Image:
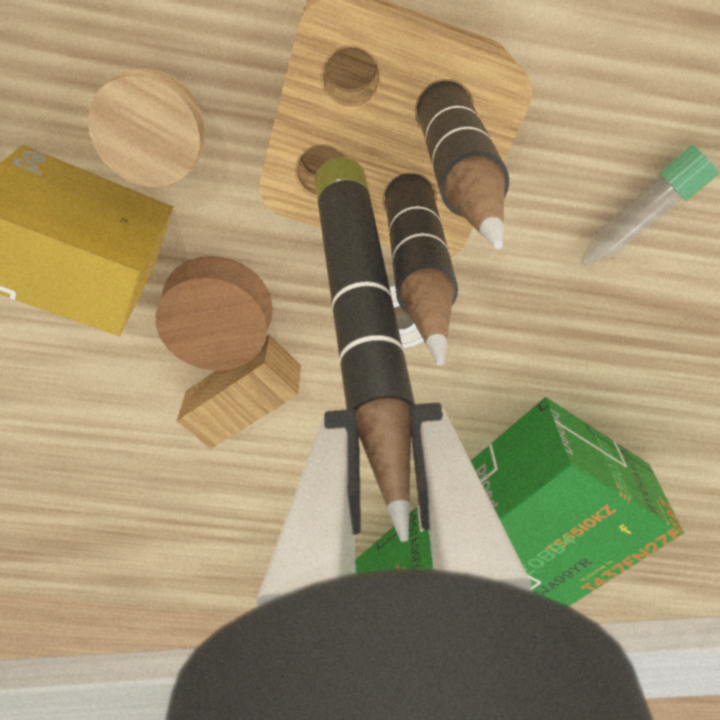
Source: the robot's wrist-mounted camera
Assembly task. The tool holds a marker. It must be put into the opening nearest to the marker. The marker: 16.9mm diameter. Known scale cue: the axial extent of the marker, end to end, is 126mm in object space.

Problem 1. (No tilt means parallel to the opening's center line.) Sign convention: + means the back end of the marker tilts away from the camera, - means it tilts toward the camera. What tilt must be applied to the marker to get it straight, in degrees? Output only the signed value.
-15
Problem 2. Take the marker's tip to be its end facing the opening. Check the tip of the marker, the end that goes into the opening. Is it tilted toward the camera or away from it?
Toward the camera
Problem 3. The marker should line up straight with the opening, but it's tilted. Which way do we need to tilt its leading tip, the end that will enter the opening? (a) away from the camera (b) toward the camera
a
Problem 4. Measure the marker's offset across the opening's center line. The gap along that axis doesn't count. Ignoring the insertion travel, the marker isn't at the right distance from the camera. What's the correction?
Move it farther from the camera.
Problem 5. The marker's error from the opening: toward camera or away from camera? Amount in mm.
Toward camera, 0.8 mm.
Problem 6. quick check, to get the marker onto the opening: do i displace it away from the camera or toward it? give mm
away from the camera, 0.8 mm
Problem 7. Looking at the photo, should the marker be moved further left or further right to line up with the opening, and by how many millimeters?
Further left, 5.8 mm
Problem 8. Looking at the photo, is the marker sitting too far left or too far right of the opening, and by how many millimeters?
Too far right, 5.8 mm
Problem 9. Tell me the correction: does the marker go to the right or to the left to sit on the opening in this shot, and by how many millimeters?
To the left, 5.8 millimeters
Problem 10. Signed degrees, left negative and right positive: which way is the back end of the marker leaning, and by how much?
+8°
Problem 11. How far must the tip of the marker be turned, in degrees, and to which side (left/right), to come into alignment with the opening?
8 degrees, right
